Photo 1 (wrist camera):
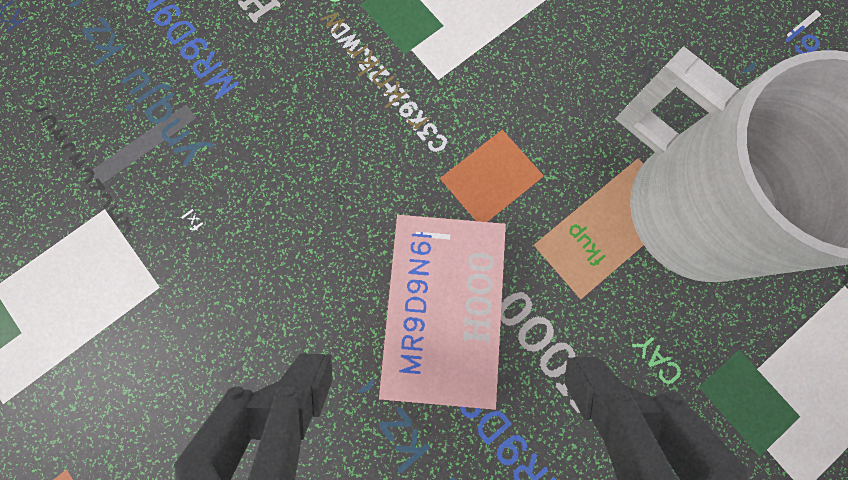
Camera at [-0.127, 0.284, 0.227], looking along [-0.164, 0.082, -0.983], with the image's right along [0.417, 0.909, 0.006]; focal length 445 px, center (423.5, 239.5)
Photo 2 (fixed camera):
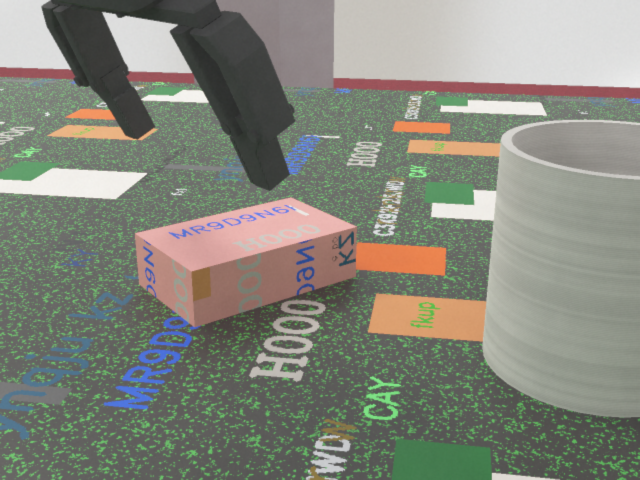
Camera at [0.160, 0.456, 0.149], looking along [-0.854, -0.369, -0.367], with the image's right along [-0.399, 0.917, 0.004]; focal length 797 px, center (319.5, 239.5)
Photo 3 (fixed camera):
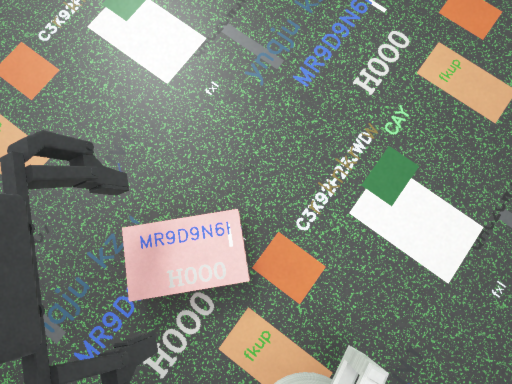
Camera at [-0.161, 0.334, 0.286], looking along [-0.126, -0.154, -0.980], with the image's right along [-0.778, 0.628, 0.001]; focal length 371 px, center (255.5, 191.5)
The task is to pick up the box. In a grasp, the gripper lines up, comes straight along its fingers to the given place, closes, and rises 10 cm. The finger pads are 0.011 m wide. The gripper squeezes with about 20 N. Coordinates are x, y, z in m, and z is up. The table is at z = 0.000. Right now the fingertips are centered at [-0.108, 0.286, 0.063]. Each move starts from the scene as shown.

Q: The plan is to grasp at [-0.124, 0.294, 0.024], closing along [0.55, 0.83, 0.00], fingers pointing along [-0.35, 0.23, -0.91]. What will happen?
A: It's held firmly, and lifts cleanly.

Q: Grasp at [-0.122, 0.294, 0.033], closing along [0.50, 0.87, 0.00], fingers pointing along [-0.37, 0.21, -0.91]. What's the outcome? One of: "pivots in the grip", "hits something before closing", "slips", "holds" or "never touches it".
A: never touches it

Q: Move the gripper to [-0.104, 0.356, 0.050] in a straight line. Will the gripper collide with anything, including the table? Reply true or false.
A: false

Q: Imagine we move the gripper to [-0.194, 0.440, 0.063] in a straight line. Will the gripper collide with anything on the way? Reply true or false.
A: true

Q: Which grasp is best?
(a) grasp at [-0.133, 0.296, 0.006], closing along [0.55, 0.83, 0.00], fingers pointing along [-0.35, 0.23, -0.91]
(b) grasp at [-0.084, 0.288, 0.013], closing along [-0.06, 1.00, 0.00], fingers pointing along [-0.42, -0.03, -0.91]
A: (a)

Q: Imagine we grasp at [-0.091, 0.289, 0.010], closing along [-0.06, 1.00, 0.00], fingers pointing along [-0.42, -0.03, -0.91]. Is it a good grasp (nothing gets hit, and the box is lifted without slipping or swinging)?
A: No.

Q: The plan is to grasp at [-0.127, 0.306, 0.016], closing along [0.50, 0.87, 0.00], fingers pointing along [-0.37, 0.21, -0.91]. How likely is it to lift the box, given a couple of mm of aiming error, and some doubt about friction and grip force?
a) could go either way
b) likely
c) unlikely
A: b

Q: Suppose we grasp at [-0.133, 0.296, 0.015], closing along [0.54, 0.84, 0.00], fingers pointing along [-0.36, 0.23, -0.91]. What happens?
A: It's held firmly, and lifts cleanly.

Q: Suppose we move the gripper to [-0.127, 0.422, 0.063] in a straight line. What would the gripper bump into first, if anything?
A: The mug

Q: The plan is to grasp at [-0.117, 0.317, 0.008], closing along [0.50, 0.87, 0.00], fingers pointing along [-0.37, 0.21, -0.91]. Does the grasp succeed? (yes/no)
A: no

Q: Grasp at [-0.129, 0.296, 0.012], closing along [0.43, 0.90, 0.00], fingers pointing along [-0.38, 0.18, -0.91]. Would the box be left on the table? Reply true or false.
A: false

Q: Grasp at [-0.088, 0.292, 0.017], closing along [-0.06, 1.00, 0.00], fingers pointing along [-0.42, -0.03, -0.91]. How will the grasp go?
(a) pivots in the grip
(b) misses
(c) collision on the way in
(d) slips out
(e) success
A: d

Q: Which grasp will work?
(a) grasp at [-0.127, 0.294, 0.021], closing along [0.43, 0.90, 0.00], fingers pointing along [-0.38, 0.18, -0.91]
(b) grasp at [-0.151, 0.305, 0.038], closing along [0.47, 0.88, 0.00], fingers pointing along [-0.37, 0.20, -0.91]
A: (a)
